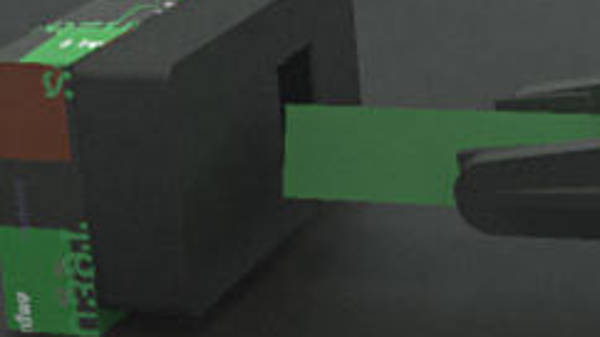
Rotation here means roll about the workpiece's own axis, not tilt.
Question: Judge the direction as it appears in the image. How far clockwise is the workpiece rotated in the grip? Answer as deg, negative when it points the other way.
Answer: 25
